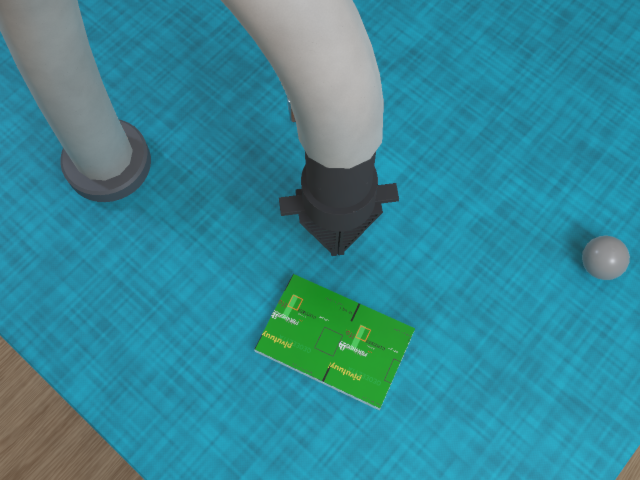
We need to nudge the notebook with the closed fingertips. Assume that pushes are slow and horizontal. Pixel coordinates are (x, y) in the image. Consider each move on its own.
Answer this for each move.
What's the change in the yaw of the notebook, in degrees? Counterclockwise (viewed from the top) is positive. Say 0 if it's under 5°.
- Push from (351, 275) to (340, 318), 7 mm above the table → 0
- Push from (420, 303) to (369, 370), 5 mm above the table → -34
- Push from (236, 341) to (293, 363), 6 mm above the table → 17
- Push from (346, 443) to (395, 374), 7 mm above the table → 24
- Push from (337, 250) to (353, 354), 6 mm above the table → -17
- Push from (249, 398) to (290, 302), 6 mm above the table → -36
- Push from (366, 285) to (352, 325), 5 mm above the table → -6
